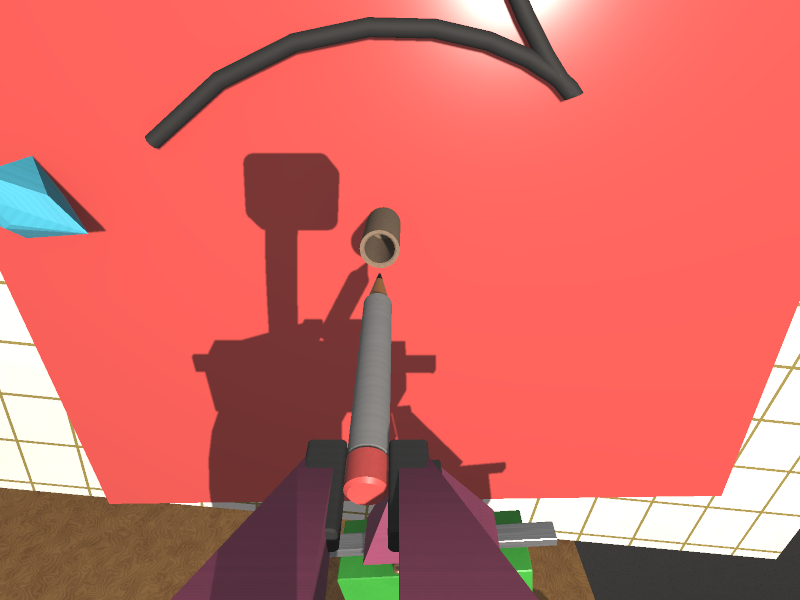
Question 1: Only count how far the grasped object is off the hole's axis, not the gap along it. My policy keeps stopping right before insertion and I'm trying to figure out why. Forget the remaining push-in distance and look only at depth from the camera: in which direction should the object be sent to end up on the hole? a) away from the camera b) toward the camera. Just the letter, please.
b
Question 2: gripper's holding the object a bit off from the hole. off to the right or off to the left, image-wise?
to the right
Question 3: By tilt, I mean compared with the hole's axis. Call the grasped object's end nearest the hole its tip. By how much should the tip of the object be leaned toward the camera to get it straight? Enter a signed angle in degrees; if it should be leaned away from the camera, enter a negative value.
-7°
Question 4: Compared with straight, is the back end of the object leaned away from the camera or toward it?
Away from the camera
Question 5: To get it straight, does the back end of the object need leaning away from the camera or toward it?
Toward the camera
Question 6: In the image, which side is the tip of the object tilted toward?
Left
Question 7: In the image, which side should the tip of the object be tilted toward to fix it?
Right
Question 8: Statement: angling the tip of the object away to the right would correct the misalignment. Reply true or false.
true
